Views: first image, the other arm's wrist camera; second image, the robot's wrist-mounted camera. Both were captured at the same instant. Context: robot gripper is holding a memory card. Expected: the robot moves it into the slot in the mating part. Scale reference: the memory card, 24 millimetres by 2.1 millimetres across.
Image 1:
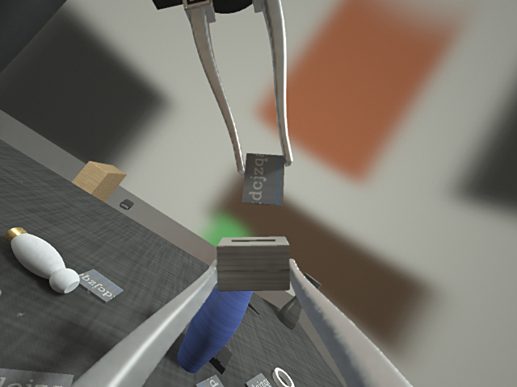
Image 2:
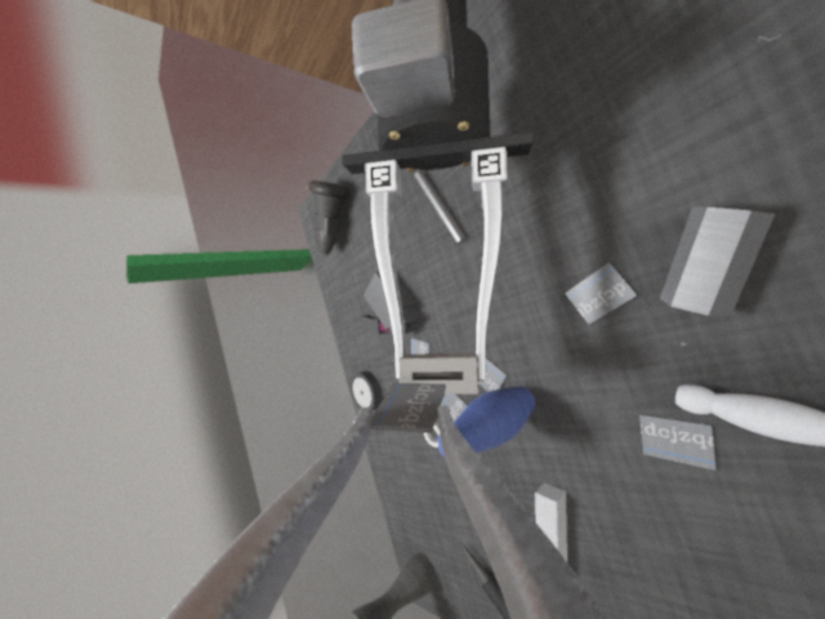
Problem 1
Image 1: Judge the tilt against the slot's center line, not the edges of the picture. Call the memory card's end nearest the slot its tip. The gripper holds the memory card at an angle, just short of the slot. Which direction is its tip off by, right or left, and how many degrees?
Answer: Left, 5 degrees

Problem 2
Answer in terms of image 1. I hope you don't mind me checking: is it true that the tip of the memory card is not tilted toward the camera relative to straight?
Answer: No

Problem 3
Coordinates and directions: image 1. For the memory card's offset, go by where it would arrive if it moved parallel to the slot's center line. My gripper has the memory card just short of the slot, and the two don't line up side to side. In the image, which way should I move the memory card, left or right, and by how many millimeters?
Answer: Left, 5.7 mm
